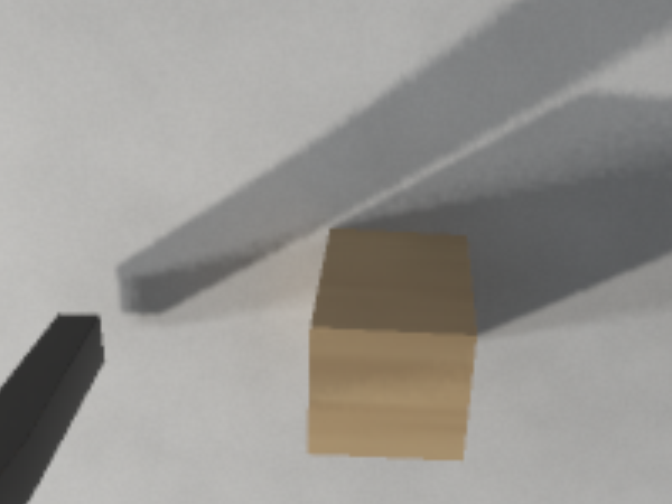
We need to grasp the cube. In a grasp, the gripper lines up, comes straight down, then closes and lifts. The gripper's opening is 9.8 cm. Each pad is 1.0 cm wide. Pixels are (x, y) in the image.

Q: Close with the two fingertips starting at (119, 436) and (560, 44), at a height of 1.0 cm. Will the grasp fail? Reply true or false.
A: true
